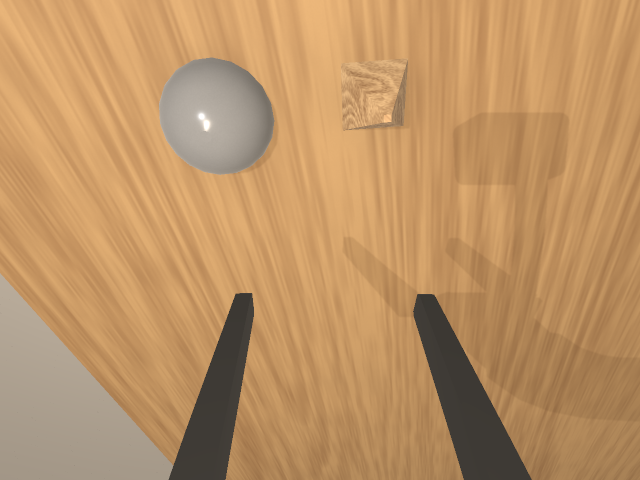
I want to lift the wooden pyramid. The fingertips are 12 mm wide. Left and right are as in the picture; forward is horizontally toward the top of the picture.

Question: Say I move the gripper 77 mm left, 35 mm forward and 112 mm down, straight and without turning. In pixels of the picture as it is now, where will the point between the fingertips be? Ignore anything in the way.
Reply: (193, 124)

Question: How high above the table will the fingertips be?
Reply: 3 mm

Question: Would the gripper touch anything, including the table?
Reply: Yes

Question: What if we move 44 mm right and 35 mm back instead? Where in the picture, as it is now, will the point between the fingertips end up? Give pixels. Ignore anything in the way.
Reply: (433, 357)

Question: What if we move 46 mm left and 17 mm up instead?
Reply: (201, 339)
